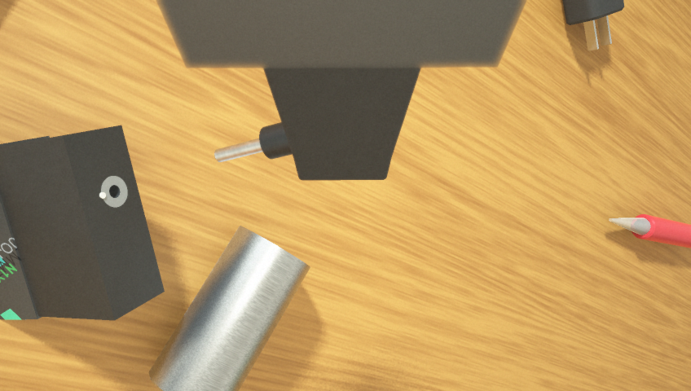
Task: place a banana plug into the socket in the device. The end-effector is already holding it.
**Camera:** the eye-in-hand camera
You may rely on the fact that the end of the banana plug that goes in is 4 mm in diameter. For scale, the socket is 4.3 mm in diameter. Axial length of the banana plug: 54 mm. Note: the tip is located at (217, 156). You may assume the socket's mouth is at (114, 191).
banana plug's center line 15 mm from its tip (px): (259, 145)
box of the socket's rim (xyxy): [109, 185, 120, 198]
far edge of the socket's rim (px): (119, 190)
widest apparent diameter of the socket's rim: 13 px
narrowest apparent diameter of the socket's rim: 11 px
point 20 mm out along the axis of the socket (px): (160, 187)
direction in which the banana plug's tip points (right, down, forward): [-0.90, 0.17, 0.40]
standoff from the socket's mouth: 41.1 mm
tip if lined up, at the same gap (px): (214, 181)
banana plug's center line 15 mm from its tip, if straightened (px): (259, 150)
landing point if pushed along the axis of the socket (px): (118, 168)

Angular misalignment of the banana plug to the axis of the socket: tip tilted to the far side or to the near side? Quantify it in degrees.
near side, 3 deg

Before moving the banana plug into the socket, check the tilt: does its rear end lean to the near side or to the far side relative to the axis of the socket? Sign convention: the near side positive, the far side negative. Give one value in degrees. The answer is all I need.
-3

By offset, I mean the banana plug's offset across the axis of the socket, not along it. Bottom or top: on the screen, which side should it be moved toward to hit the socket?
bottom

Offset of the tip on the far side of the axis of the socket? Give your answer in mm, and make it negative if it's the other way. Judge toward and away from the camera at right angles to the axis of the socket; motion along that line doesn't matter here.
+2.9
